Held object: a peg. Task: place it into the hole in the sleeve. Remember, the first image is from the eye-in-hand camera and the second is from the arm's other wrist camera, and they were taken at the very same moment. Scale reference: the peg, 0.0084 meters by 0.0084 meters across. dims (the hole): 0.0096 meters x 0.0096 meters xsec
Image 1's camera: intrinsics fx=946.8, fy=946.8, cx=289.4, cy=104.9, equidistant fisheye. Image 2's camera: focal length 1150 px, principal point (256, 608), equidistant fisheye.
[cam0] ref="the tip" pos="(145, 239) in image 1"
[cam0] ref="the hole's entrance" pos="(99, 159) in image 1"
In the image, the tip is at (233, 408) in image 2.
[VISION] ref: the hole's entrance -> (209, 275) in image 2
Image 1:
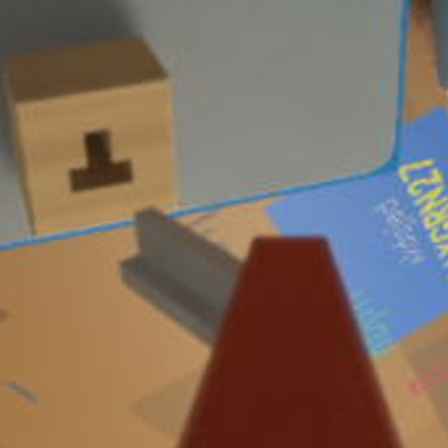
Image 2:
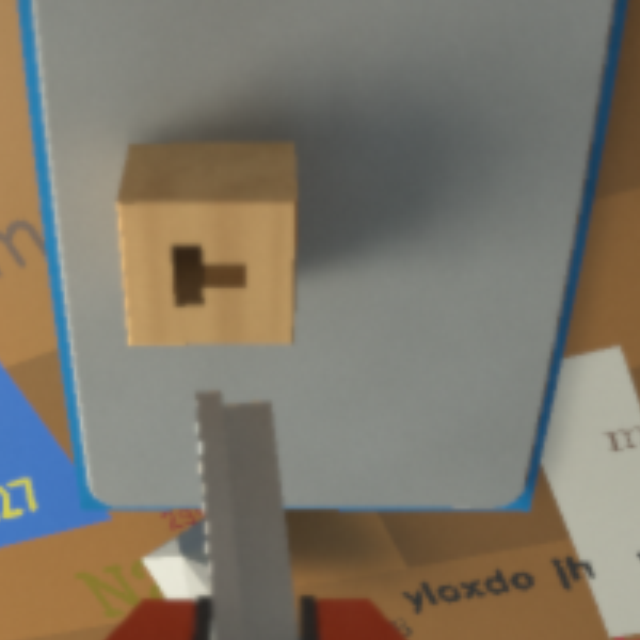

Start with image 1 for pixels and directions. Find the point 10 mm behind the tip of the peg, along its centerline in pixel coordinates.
(192, 271)
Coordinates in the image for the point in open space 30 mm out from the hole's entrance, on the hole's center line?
(149, 272)
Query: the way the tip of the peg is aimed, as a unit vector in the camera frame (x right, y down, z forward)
[-0.65, -0.25, 0.72]
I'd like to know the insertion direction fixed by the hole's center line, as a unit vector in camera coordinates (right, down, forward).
[-0.37, -0.41, 0.84]
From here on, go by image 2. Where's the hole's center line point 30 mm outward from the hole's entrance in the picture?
(200, 417)
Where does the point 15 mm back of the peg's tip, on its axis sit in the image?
(245, 526)
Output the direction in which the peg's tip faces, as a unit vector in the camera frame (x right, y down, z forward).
[-0.09, -0.92, 0.39]
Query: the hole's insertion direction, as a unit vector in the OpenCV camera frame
[0.00, -0.75, 0.67]
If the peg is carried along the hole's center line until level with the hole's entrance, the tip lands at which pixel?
(236, 277)
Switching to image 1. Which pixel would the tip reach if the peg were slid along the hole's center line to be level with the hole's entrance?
(99, 137)
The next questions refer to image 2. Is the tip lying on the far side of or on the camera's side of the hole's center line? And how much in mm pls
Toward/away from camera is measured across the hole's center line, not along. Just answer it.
0.1 mm to the far side
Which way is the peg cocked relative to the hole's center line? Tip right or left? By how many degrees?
6° left
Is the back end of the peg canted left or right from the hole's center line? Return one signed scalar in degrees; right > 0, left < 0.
6
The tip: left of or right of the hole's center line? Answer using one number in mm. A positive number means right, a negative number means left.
3.7
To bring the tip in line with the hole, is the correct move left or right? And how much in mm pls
3.7 mm left
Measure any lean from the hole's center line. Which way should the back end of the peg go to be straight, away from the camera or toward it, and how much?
Toward the camera, 19 degrees.
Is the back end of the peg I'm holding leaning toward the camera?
No.
